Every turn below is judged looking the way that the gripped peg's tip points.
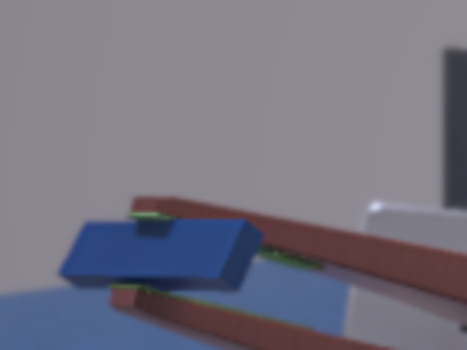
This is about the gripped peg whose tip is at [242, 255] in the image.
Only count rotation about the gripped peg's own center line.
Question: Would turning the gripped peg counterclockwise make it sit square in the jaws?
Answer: no
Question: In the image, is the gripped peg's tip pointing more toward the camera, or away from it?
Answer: toward
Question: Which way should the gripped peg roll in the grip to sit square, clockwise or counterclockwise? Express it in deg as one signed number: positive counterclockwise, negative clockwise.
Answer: -16.8
